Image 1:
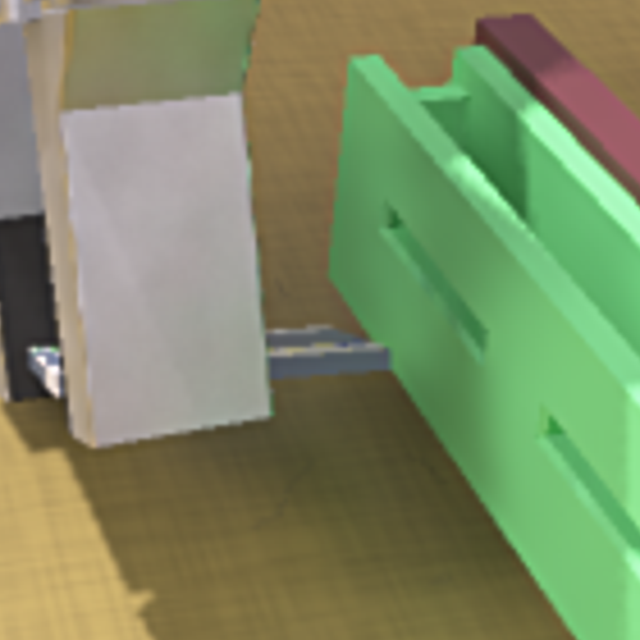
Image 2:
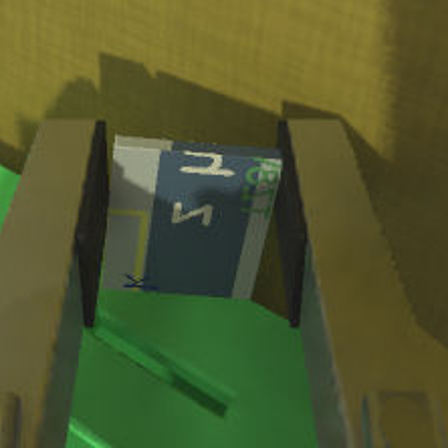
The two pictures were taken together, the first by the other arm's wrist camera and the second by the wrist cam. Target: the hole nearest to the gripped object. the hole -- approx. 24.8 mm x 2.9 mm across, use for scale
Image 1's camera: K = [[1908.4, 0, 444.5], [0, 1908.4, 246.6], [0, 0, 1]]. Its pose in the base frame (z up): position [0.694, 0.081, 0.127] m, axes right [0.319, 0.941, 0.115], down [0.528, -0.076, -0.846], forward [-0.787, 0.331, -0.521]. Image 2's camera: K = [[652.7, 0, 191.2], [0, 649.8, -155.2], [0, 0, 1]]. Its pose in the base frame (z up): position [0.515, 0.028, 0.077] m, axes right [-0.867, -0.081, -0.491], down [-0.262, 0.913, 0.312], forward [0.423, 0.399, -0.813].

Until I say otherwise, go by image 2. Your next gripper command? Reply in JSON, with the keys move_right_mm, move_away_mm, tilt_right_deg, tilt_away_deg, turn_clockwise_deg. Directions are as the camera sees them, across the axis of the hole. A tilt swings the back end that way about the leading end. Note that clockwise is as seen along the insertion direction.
{"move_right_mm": -3.3, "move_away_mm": -5.9, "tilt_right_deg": -6, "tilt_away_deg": 4, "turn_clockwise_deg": 29}
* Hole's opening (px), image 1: (431, 279)
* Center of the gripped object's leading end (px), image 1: (358, 346)
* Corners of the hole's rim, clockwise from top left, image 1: (385, 206), (484, 334), (480, 358), (383, 229)
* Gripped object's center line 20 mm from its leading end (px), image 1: (163, 361)
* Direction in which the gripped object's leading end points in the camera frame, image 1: [0.95, -0.06, 0.30]
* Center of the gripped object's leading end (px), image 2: (175, 288)
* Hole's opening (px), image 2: (156, 359)
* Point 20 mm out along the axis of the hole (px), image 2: (153, 270)
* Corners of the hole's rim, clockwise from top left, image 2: (98, 312), (231, 394), (223, 414), (87, 327)
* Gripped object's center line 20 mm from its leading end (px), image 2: (189, 204)
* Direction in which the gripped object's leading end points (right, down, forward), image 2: [-0.11, 0.90, 0.41]
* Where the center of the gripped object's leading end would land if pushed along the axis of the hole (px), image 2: (176, 319)
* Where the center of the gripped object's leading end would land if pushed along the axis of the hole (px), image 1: (425, 336)
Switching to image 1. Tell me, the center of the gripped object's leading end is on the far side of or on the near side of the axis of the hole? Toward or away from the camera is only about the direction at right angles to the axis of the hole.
Far side
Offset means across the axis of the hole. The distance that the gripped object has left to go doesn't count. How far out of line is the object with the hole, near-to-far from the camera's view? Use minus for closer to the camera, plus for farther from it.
+4 mm
